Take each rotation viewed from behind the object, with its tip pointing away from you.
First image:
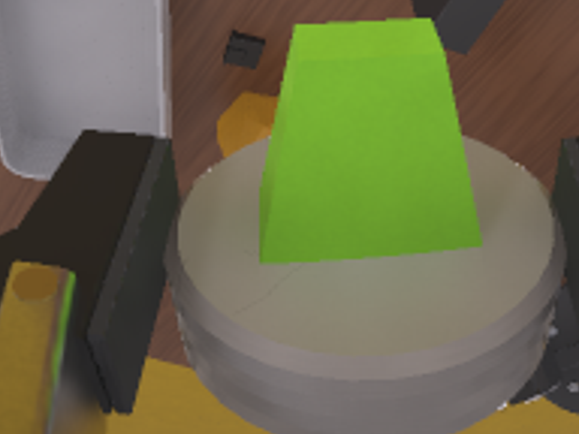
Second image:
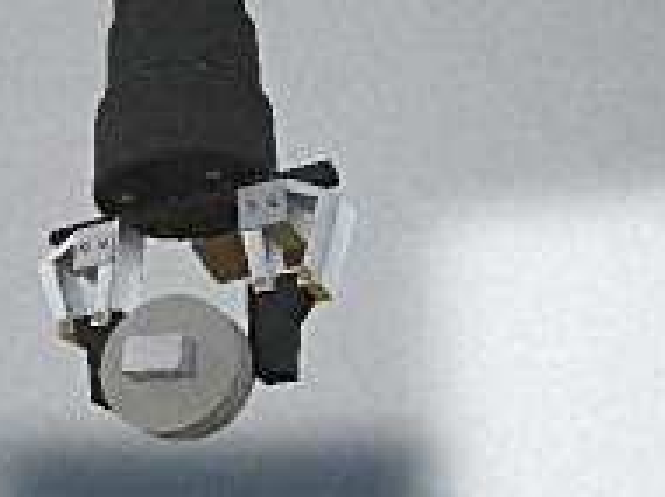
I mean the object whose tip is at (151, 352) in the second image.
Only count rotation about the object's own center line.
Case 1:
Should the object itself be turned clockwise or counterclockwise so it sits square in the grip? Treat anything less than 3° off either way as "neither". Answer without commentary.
clockwise
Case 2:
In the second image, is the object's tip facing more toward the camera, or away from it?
toward
